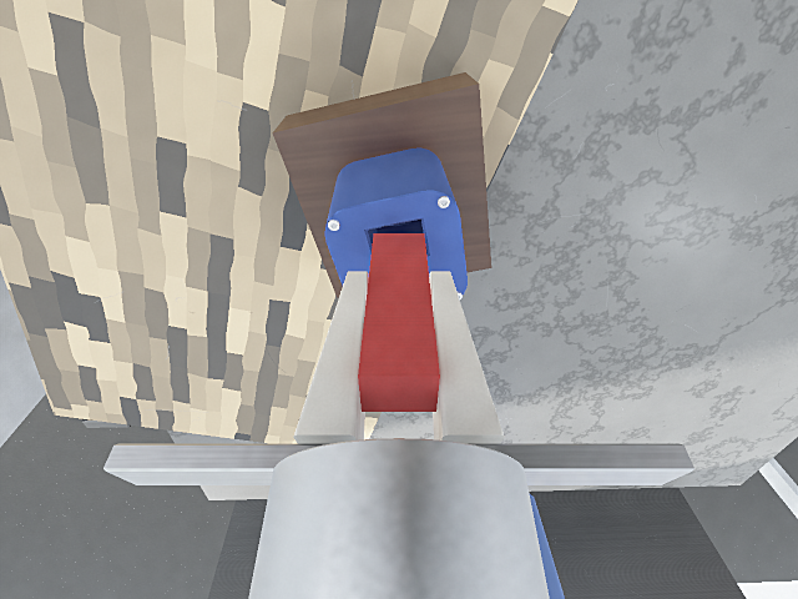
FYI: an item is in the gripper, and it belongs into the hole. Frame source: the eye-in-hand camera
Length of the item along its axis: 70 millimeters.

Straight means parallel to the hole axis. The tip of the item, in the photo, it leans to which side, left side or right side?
right

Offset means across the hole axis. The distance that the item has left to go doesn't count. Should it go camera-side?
Yes.

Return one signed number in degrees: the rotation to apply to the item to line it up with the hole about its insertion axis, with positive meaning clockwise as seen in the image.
-11.7
